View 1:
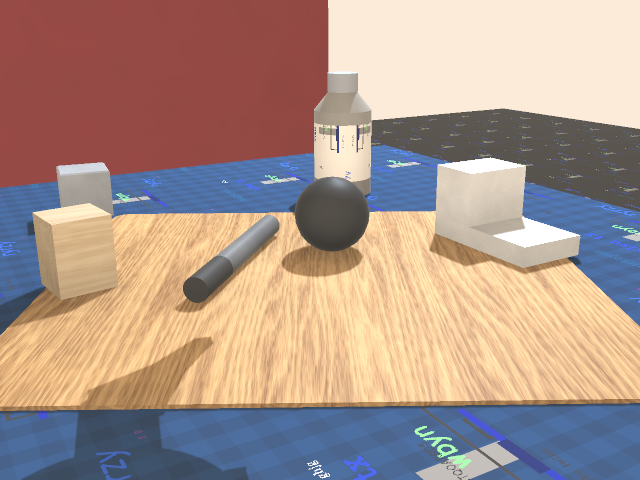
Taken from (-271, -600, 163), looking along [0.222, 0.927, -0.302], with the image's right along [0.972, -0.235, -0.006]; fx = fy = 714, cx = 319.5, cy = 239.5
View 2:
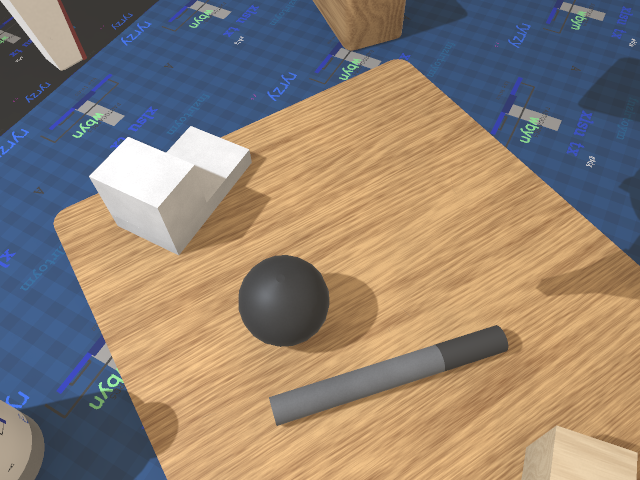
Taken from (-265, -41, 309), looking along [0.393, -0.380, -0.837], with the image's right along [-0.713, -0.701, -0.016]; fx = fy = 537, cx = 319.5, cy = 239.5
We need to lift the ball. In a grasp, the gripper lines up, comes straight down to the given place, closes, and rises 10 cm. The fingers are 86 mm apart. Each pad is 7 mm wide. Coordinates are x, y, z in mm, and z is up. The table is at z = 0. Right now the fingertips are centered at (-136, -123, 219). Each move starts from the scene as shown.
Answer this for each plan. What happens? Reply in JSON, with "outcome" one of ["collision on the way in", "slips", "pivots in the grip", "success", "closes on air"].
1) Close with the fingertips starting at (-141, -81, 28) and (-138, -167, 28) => {"outcome": "success"}
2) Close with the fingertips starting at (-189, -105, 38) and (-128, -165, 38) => {"outcome": "slips"}
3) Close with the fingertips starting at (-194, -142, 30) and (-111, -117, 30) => {"outcome": "success"}
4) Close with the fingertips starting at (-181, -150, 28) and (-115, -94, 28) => {"outcome": "success"}
